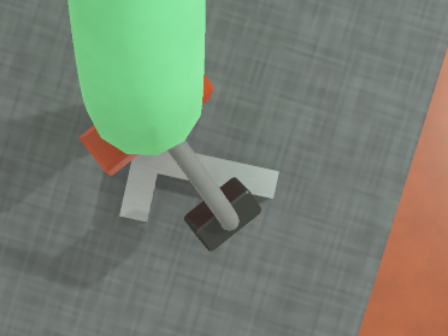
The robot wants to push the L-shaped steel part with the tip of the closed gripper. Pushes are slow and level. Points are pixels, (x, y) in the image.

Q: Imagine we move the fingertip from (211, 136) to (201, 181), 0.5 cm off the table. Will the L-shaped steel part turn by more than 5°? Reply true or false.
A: true

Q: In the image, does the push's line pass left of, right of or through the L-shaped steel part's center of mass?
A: Right of it

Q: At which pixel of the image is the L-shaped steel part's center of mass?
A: (187, 176)

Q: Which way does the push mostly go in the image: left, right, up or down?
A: down
